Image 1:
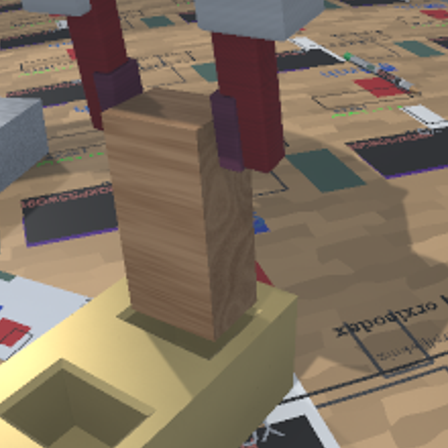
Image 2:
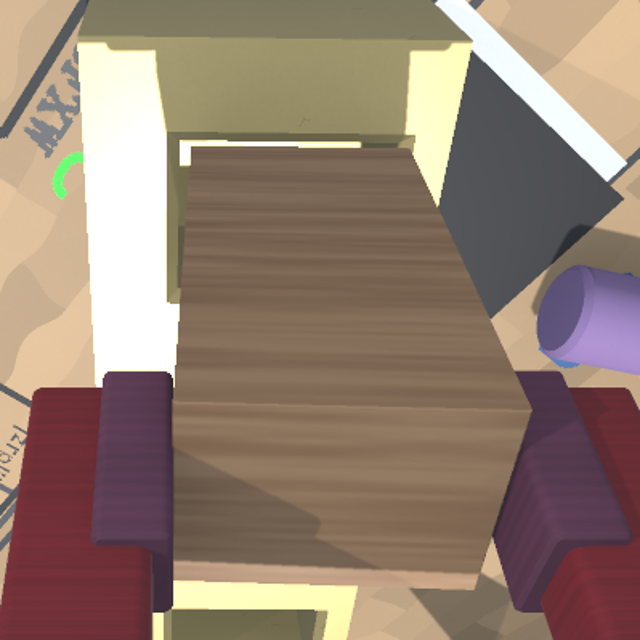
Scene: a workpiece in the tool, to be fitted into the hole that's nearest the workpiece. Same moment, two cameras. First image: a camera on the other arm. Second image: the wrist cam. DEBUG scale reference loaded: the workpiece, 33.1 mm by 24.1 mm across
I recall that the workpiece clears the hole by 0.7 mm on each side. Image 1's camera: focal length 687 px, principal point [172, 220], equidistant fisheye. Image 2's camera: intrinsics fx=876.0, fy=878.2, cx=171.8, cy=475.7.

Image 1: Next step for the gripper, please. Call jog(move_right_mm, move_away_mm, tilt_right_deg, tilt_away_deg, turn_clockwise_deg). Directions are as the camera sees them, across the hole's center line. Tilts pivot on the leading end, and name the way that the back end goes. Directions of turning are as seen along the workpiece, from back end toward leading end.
jog(-2.0, -0.6, 2, -1, 1)
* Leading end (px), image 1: [194, 305]
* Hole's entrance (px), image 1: [188, 314]
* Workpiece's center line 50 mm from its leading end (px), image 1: [179, 165]
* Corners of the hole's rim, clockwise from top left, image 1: [123, 315], [171, 278], [254, 311], [208, 354]
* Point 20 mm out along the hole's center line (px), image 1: [185, 263]
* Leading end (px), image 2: [293, 222]
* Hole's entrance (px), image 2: [283, 224]
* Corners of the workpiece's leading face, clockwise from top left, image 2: [191, 144], [409, 147], [385, 291], [189, 288]
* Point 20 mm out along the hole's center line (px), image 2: [296, 281]
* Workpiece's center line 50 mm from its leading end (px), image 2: [320, 401]
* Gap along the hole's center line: 3 mm
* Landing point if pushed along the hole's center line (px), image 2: [291, 214]
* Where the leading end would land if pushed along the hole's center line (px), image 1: [194, 312]
